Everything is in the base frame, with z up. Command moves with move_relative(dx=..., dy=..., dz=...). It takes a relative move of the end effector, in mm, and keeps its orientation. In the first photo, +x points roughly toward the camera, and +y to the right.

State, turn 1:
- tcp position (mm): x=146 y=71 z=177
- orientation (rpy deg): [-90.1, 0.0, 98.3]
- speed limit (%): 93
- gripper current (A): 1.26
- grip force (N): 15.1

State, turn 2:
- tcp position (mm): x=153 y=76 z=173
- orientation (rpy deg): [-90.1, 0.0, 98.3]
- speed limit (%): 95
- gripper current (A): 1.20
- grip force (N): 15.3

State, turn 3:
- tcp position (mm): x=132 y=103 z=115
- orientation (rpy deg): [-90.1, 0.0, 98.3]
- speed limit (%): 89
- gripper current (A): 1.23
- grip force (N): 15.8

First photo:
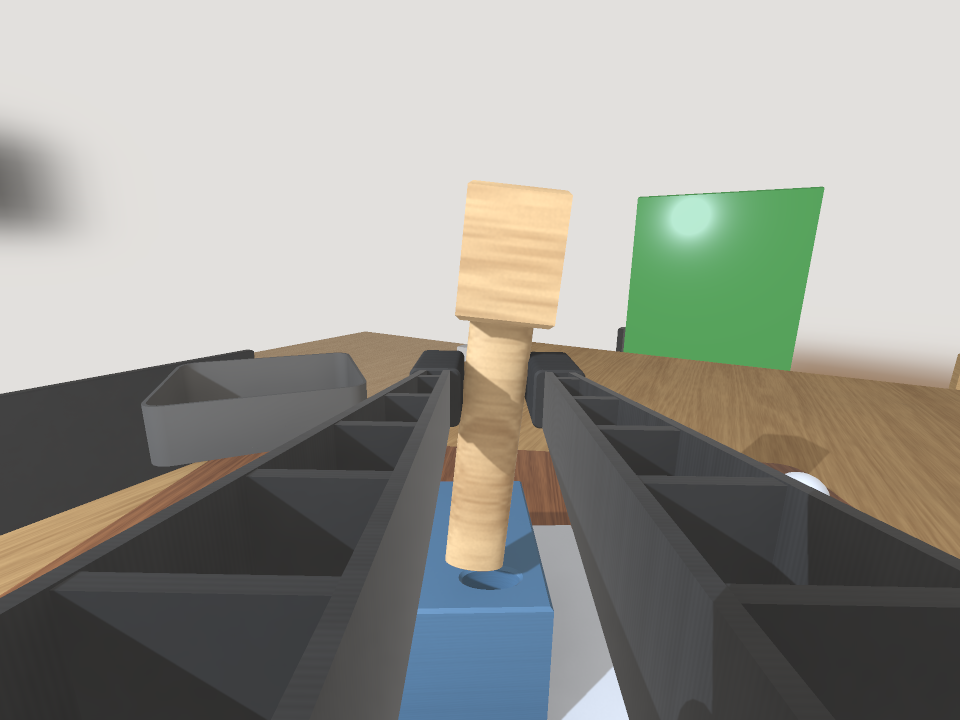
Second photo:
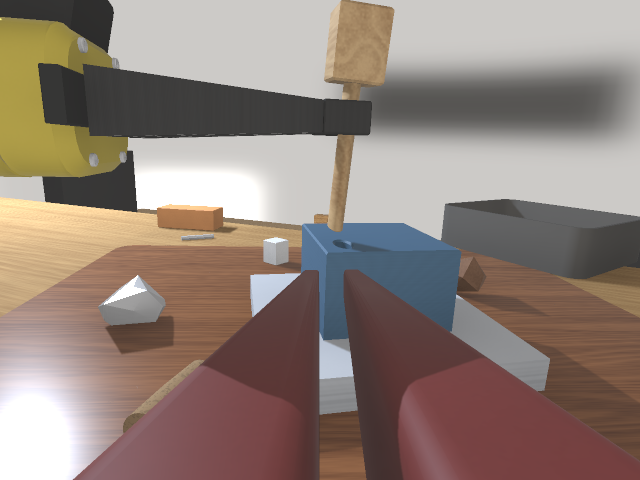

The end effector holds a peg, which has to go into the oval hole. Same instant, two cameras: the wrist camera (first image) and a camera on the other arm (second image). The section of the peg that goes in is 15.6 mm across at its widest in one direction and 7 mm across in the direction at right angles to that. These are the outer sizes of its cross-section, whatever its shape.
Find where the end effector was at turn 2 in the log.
x=153 y=76 z=173

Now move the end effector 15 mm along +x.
move_relative(dx=15, dy=0, dz=0)

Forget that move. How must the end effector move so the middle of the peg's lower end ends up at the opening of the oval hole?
move_relative(dx=-4, dy=4, dz=-7)
